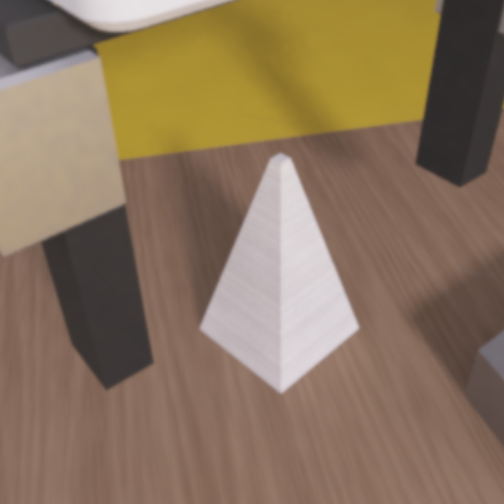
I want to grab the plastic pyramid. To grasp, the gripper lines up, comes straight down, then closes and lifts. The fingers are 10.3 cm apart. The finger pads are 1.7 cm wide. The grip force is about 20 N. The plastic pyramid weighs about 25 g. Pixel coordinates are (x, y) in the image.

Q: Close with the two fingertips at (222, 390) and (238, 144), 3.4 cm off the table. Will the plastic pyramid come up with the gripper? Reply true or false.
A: false
